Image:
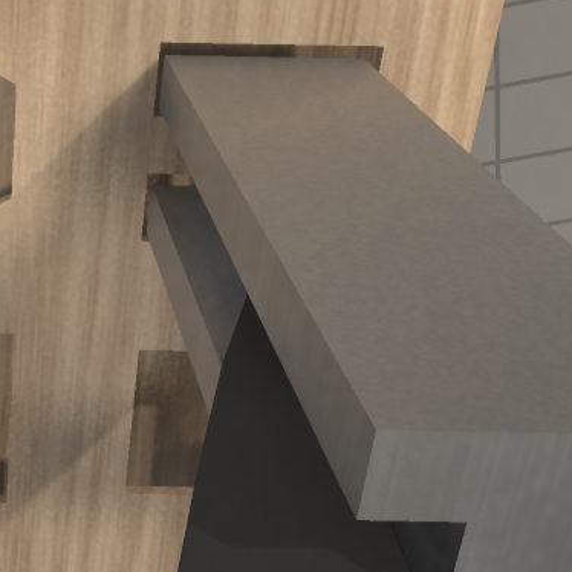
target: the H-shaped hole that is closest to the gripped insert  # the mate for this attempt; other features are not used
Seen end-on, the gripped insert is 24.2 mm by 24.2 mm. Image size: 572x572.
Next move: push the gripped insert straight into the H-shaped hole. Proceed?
Yes. It's lined up and straight, so guide it straight in.
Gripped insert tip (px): [251, 148]
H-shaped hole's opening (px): [257, 147]
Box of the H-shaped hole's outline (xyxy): [142, 42, 379, 245]
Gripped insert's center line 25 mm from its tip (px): [310, 241]
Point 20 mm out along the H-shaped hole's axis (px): [303, 216]
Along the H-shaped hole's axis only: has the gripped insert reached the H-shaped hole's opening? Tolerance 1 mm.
Yes
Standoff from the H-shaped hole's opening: 0.3 mm
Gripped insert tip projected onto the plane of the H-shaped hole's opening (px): [250, 148]
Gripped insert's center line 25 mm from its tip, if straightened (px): [309, 239]
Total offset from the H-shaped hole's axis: 0.9 mm
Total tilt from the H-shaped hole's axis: 0.6°
